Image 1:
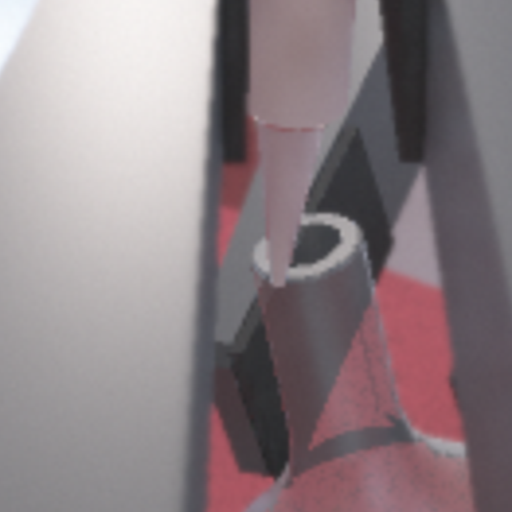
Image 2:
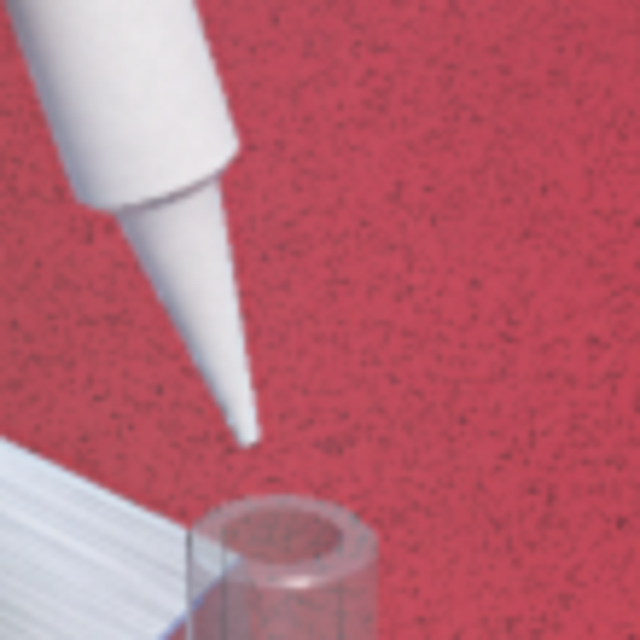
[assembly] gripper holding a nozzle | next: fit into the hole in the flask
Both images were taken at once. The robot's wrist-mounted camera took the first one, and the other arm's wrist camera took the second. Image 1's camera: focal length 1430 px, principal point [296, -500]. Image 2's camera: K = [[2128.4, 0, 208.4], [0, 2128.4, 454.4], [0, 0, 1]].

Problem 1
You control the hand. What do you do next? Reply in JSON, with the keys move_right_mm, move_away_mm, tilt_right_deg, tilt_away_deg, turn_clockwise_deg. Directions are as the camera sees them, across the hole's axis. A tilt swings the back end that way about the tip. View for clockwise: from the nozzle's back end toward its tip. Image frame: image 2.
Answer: {"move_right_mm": 2.0, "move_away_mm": -9.0, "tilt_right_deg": 17, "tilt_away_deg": 3, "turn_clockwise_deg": 0}
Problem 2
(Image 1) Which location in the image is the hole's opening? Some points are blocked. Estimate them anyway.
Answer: [306, 244]
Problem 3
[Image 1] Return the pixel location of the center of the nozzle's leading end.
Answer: [277, 282]
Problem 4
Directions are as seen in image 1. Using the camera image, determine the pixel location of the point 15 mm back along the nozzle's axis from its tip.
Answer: [289, 135]
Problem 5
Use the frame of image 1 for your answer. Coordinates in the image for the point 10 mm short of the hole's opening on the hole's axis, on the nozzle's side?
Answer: [285, 149]
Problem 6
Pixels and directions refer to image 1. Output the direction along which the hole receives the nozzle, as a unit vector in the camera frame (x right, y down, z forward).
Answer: [0.21, 0.98, 0.05]
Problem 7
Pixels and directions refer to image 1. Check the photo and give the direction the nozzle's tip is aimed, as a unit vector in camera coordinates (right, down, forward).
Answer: [-0.07, 0.99, 0.14]
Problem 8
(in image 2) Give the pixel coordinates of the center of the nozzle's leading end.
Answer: [248, 439]
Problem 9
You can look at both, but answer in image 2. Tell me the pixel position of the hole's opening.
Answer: [281, 535]
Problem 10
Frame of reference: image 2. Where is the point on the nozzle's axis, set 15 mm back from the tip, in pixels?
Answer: [176, 226]
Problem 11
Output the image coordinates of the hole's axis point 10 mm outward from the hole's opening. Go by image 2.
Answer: [282, 381]
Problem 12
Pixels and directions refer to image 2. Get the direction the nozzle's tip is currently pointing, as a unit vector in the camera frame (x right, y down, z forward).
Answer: [0.30, 0.85, 0.44]
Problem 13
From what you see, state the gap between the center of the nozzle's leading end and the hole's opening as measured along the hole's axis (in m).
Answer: 0.002 m
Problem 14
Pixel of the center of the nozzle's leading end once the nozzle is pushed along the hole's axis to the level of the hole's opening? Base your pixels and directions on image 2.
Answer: [248, 469]
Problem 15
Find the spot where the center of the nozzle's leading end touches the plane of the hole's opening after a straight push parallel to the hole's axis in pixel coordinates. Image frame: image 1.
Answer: [282, 303]
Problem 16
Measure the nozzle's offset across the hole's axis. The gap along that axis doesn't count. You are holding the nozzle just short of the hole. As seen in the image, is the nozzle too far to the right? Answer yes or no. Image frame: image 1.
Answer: No
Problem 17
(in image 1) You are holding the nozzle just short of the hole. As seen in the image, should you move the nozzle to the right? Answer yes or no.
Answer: Yes
